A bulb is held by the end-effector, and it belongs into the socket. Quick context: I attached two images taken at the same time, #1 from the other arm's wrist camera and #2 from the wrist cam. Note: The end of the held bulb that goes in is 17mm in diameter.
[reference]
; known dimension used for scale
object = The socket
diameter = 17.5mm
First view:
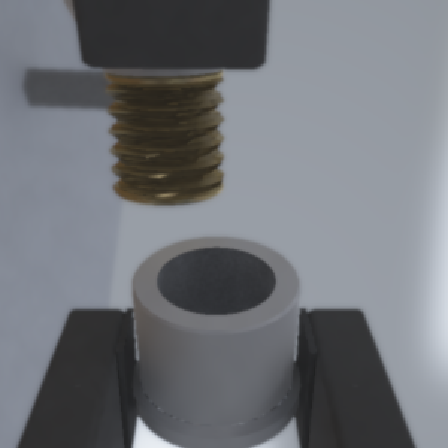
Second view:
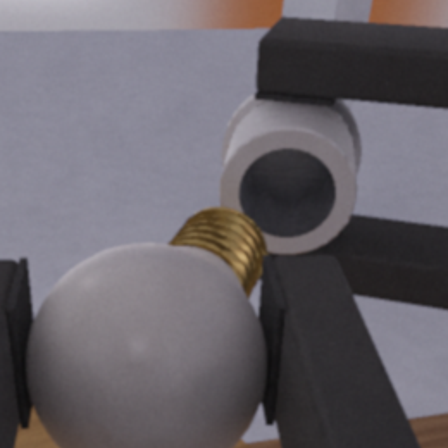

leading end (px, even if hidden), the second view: [223, 247]
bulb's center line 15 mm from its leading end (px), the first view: [164, 83]
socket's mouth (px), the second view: [286, 194]
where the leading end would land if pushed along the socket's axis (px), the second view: [228, 225]
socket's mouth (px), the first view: [216, 279]
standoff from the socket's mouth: 9.0 mm
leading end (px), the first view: [169, 190]
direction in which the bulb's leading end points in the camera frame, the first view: [0.01, 0.87, 0.50]
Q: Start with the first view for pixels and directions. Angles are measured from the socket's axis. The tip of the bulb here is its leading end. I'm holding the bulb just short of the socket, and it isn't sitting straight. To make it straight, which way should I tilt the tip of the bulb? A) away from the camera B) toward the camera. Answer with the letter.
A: A
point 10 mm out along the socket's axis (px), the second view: [284, 218]
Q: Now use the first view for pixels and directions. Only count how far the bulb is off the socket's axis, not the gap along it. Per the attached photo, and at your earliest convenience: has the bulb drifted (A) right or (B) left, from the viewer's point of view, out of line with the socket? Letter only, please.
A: B
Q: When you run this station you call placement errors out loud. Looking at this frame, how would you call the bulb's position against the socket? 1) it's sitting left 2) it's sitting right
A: 1
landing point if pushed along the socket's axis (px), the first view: [171, 242]
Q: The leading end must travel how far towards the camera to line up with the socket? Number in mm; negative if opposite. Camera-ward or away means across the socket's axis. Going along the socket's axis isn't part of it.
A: 10.5
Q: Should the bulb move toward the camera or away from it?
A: toward
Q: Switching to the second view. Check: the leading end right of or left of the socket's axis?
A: left
